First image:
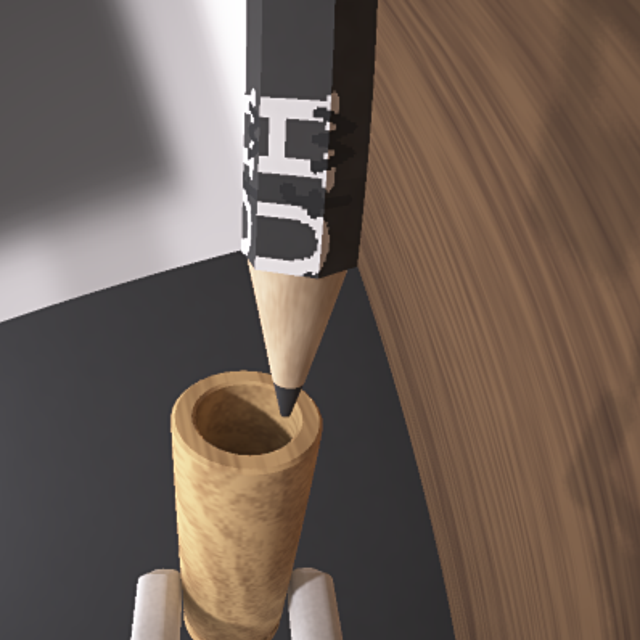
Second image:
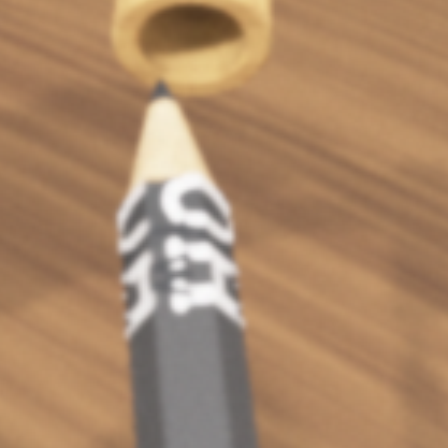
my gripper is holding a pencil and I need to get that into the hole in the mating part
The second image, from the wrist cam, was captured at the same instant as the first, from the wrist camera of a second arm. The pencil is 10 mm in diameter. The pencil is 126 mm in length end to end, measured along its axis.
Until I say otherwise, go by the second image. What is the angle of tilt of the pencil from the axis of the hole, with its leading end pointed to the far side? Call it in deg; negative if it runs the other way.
0

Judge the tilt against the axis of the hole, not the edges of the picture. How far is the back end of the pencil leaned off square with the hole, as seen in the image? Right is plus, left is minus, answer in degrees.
7°

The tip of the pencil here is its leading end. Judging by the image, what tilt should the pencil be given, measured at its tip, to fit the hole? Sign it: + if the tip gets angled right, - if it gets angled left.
7°

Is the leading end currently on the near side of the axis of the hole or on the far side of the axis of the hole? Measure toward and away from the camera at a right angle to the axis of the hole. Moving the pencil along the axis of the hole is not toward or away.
far side

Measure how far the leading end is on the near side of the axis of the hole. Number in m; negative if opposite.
-0.0032

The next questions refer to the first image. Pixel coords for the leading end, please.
(285, 414)

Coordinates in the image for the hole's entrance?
(247, 415)

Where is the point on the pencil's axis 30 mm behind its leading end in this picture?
(307, 87)

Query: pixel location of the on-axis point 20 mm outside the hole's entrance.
(258, 233)

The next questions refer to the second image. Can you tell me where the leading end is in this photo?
(160, 81)

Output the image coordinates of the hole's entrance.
(191, 44)

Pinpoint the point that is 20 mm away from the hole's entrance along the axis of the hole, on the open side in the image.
(183, 200)

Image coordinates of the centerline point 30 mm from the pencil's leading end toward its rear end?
(185, 337)

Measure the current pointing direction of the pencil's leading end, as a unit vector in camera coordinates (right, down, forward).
[-0.11, -0.92, 0.38]

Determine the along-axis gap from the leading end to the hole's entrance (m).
0.0024 m

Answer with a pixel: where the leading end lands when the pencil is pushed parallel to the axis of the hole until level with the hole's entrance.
(162, 65)

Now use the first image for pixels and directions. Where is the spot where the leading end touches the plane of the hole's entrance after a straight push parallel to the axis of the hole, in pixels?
(283, 432)
